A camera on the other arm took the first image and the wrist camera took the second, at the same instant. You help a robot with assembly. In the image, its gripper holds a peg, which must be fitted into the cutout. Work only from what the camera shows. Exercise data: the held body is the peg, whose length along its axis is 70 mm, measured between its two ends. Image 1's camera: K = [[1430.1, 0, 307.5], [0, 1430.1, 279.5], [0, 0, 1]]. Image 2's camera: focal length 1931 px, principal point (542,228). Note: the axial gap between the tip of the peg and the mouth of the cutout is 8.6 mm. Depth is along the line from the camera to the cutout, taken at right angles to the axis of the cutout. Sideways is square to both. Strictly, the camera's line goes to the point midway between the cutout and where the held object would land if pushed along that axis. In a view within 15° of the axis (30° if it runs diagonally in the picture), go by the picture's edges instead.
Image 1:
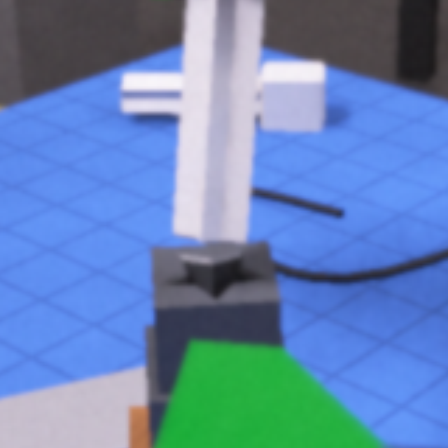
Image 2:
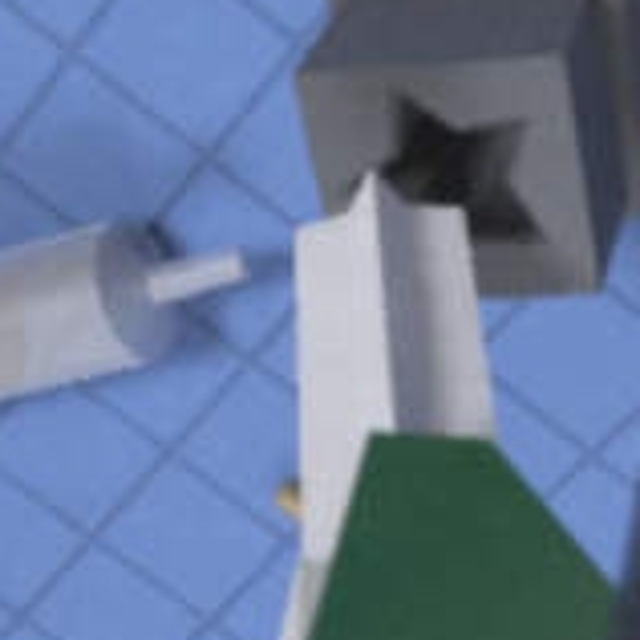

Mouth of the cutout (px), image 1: (213,273)
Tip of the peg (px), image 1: (213,239)
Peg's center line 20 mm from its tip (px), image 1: (221,125)
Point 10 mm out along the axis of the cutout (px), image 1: (211,223)
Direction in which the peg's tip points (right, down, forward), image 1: [-0.08, 0.98, 0.20]
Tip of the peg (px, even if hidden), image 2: (381,237)
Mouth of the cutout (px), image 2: (447,186)
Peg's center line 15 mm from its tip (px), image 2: (391,347)
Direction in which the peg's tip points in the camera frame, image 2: [-0.12, -0.54, 0.83]
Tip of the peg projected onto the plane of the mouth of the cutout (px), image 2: (406,189)
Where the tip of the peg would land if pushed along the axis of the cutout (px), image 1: (214,282)

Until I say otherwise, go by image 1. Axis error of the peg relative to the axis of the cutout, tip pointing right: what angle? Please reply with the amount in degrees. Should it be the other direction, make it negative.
-6

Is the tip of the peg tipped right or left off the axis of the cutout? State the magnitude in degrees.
6 deg left

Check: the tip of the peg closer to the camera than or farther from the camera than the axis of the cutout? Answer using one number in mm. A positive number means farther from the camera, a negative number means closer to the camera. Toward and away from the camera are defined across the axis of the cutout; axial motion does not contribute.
-4

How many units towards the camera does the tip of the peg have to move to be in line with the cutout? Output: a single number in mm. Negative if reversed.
-4

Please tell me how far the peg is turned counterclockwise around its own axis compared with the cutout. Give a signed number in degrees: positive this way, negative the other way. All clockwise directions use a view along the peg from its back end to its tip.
-23

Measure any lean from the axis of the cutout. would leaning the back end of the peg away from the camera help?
no

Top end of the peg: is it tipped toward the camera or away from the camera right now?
away
